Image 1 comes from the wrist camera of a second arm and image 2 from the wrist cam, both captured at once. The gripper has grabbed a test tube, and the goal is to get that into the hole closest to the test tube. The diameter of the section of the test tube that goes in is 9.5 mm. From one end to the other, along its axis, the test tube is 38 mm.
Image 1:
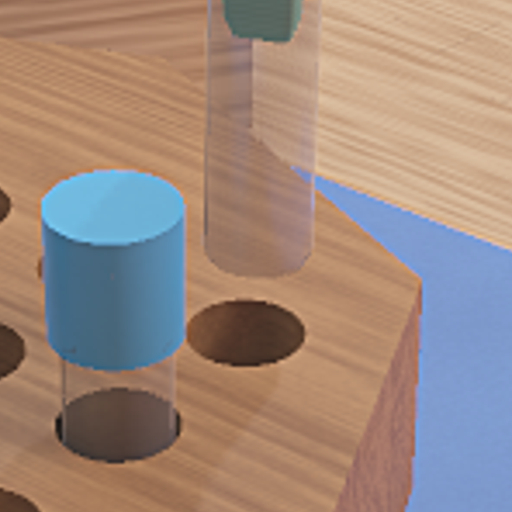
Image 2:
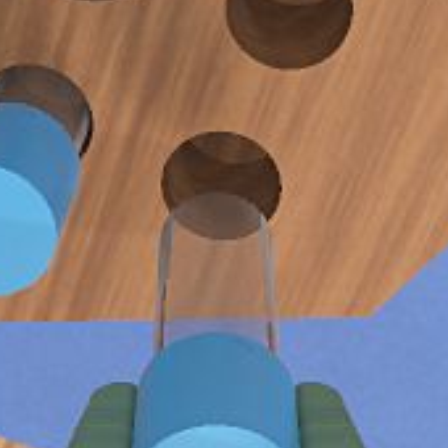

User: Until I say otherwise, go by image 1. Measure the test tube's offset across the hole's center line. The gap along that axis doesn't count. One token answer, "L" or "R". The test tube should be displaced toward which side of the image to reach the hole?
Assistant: L
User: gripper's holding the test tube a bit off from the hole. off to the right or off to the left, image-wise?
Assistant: to the right
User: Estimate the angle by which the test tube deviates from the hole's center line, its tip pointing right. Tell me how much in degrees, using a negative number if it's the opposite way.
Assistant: -1
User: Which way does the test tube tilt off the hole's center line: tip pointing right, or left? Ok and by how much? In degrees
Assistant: Left, 1 deg
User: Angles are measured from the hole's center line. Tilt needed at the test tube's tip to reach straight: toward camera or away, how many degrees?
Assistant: Away, 5°
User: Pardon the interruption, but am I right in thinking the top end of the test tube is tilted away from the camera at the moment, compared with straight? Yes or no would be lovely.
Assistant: Yes
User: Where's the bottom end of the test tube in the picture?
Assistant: (257, 255)
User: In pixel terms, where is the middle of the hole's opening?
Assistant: (245, 332)
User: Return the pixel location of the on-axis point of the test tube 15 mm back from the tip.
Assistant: (261, 98)
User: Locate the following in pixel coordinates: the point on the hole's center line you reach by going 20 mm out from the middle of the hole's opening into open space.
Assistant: (246, 136)
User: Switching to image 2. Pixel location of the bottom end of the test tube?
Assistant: (216, 238)
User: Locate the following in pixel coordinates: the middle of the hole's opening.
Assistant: (221, 186)
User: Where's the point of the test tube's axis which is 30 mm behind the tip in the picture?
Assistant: (216, 432)
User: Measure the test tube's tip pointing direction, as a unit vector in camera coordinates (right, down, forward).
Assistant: [0.00, -0.46, 0.89]
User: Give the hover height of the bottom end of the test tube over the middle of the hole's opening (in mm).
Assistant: 8.1 mm
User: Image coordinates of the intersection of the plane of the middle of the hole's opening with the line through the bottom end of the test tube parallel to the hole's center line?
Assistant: (223, 196)
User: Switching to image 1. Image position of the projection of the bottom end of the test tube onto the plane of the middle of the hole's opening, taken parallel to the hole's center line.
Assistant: (256, 333)
